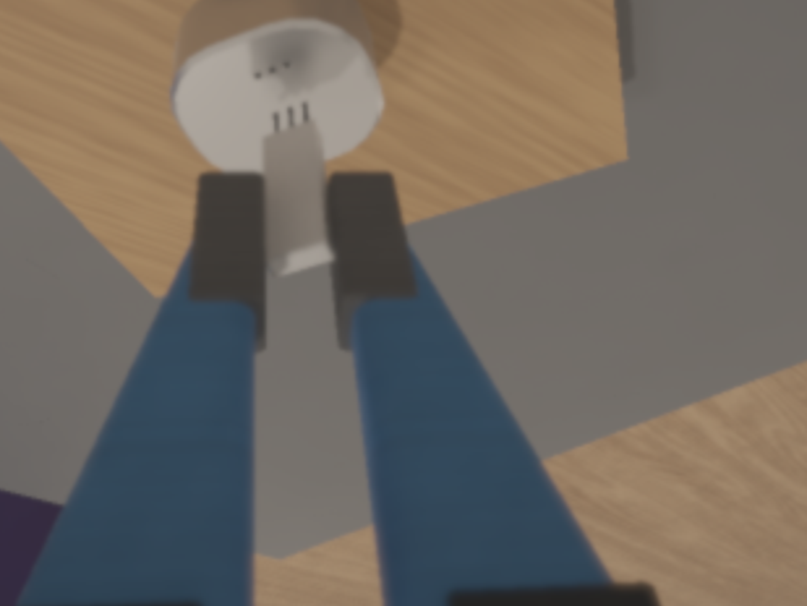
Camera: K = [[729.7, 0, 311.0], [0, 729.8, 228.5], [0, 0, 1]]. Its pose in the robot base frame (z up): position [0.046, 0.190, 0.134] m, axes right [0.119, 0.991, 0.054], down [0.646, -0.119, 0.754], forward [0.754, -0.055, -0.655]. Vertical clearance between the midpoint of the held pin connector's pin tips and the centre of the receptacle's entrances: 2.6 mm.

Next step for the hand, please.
Tilt the held pin connector's tail end 6° further from the camera, pivoting on its tip. Move the held pin connector 3 mm to the left and 6 mm nearer to the camera. Then slide it straight in.
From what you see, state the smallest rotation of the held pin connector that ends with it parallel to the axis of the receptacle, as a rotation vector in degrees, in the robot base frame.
[1, 6, 0]
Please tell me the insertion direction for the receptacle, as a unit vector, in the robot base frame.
[0.00, 0.00, -1.00]
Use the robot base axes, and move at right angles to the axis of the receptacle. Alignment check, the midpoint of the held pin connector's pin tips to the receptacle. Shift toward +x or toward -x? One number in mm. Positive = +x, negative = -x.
-6
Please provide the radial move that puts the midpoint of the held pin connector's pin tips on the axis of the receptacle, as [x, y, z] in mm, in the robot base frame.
[-6.0, -2.1, 0.0]
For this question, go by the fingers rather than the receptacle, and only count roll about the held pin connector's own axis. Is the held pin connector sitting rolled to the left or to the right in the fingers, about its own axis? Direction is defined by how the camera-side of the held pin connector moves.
left
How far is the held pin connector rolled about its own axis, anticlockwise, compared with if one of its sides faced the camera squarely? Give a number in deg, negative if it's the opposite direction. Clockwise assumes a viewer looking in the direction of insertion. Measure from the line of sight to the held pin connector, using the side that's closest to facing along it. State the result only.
19
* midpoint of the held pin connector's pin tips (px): [290, 108]
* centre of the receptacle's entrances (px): [272, 71]
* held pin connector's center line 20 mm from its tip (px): [295, 186]
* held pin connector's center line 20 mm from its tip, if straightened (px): [295, 196]
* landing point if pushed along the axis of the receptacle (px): [290, 98]
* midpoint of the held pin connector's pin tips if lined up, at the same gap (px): [272, 81]
